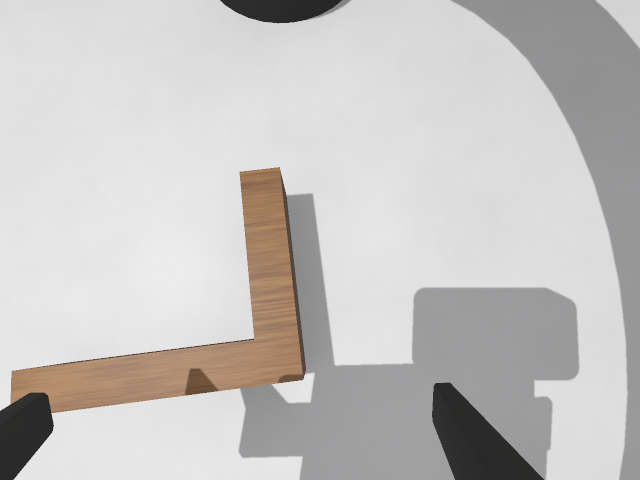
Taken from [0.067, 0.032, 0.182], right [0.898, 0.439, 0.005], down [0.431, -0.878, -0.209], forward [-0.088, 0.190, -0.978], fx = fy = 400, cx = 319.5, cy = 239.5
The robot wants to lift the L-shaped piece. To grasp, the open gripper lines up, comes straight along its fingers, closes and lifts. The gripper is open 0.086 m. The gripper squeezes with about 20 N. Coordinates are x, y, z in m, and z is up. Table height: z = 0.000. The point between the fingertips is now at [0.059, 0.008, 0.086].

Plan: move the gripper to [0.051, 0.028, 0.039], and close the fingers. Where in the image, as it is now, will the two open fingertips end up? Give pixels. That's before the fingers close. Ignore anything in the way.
[150, 320] and [396, 314]

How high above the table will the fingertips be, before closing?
0.039 m

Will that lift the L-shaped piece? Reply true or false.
false
